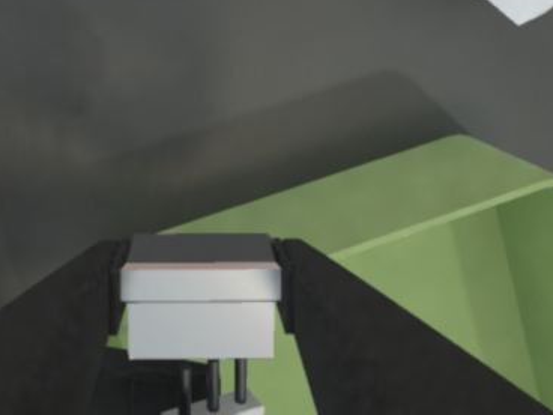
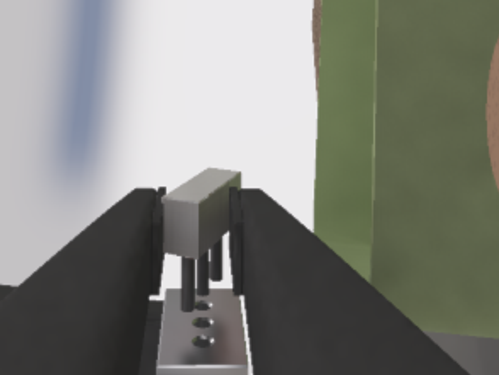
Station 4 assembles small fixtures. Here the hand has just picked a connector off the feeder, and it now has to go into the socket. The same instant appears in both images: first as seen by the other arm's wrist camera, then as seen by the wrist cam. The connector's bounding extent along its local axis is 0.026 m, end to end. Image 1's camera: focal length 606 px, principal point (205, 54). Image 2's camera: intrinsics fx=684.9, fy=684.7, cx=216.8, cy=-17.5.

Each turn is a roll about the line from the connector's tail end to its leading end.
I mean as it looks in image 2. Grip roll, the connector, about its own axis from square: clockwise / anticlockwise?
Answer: clockwise
